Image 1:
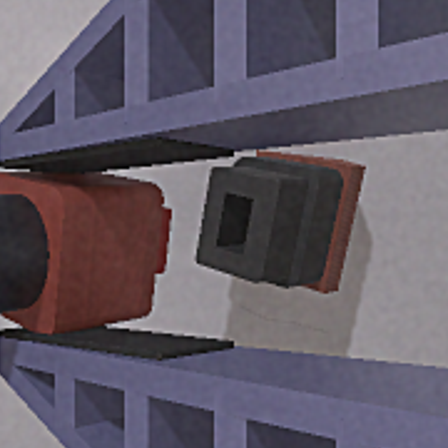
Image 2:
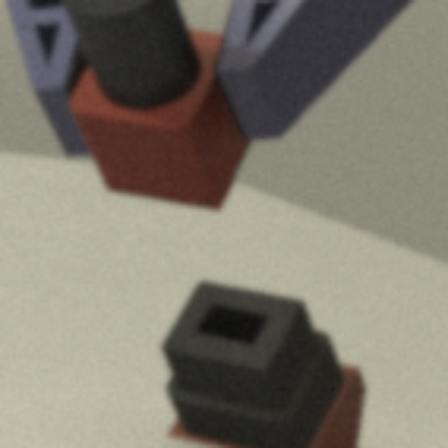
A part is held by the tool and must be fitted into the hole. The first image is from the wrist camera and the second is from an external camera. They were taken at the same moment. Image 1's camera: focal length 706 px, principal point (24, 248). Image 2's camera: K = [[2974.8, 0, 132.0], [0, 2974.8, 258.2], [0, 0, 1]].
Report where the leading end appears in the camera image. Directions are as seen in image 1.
(155, 237)
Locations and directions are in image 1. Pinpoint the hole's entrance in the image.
(234, 223)
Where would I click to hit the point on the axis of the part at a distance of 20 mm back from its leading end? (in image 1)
(62, 247)
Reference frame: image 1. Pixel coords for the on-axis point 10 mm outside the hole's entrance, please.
(202, 226)
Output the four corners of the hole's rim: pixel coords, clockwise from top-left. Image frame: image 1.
(225, 192), (253, 198), (243, 255), (215, 247)
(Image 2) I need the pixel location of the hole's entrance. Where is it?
(232, 324)
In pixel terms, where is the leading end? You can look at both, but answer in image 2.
(198, 192)
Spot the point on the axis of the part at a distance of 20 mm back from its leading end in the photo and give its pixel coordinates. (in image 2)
(164, 109)
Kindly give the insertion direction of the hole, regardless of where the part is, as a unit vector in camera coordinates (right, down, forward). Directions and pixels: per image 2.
[0.28, 0.66, 0.70]
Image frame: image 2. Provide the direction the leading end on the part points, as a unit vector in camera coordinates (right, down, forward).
[0.27, 0.61, 0.74]
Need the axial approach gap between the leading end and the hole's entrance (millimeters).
27.8
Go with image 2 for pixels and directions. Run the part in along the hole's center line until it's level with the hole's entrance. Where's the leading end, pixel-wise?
(242, 306)
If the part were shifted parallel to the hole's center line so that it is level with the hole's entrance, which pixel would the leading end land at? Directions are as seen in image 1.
(251, 228)
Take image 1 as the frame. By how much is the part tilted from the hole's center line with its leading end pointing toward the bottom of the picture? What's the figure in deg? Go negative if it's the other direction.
-0.8
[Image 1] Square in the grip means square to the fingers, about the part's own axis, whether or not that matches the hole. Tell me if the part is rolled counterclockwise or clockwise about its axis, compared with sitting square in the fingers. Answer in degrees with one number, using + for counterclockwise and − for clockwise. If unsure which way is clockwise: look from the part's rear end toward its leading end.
-12.7
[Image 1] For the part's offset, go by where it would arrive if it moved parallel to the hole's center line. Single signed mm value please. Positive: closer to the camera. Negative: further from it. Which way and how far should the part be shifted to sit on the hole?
-3.6
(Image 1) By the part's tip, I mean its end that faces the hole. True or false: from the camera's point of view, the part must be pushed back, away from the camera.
True
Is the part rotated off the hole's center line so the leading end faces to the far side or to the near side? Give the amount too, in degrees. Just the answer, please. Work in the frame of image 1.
3.2° to the near side
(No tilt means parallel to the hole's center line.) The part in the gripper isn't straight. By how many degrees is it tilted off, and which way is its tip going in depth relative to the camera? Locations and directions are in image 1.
3.2°, tip toward the camera
